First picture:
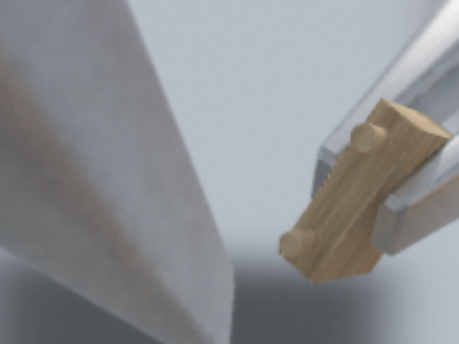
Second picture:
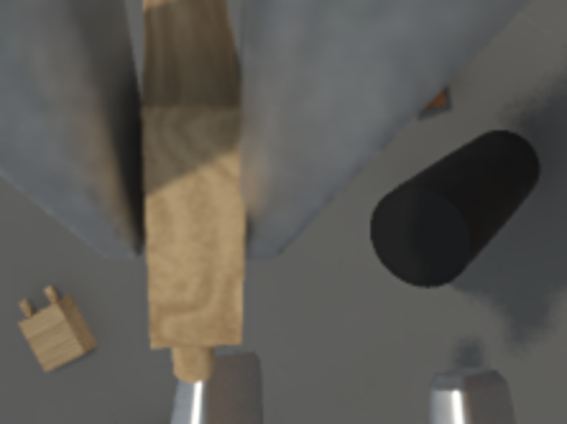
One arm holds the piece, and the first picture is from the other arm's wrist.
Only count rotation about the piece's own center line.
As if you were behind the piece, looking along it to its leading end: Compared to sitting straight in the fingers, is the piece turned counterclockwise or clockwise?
Counterclockwise
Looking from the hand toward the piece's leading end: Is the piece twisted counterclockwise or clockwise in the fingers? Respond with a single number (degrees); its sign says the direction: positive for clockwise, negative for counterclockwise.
-4
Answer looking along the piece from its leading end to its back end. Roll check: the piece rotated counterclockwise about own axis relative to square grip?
No
